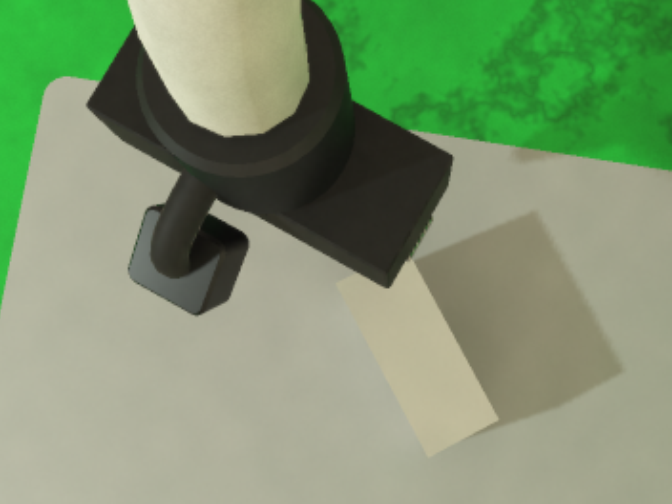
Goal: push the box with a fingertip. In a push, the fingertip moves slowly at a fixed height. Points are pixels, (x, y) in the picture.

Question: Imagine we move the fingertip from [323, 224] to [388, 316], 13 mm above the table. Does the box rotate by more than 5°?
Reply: No.
